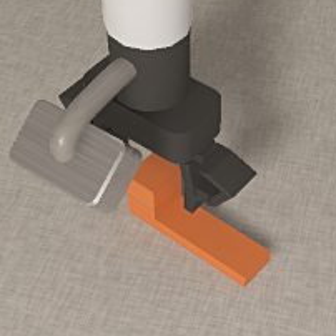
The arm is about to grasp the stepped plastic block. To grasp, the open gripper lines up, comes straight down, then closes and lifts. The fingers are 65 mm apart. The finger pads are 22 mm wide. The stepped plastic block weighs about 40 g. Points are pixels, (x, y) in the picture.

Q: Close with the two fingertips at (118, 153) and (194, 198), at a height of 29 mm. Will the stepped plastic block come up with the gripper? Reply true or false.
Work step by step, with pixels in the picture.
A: Way in: clear.
The fingers overlap it by 8 mm from their tips.
Width at the pads: 23 mm
Once gripped, the pads press on it head-on.
Weight: about 40 g
Center of mass: (180, 213), 24 mm horizontally from the middle of where it's gripped
The pads can hold that.
Answer: true
